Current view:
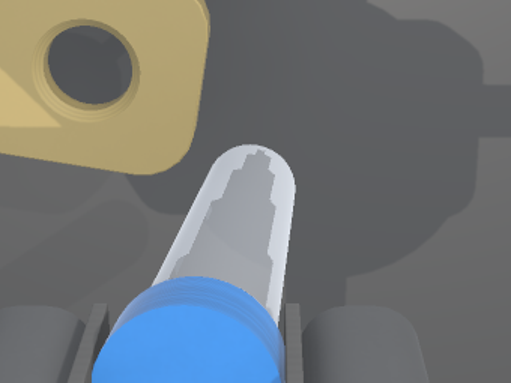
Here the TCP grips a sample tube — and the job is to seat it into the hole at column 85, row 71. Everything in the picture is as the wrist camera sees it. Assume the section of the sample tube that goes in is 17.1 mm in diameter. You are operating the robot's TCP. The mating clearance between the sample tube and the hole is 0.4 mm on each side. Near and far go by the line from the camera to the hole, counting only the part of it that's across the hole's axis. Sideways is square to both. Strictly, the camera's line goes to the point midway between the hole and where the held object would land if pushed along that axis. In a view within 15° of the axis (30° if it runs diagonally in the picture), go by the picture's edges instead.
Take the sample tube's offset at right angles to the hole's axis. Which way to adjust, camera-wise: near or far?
Near.

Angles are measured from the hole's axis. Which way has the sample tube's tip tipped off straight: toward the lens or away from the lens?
Away from the lens, by 9°.

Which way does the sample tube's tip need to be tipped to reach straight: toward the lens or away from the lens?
Toward the lens, by 9°.

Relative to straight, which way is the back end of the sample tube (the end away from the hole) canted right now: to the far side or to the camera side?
Camera side

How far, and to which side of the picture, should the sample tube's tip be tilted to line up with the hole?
5° to the left

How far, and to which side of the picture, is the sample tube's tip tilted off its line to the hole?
5° to the right

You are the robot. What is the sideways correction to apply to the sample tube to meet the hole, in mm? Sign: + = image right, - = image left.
-38 mm
